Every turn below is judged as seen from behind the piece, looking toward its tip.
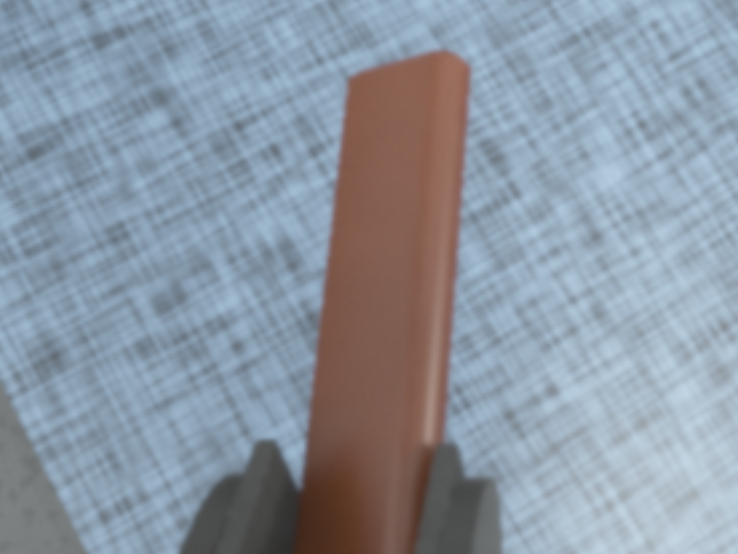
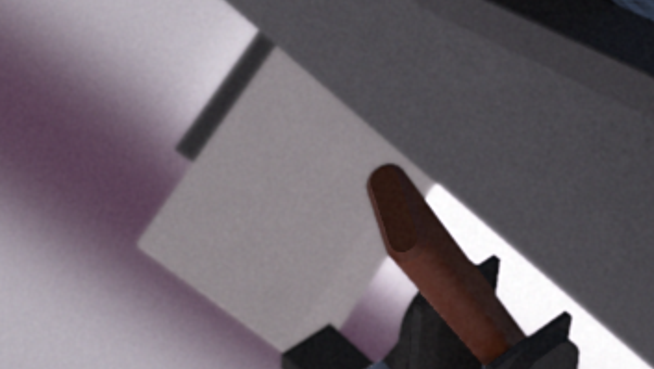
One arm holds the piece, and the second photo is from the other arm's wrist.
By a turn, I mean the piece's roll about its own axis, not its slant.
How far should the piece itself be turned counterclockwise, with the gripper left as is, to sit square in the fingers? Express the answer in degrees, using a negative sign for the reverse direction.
-28
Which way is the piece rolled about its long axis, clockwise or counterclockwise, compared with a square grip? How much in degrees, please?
28° counterclockwise
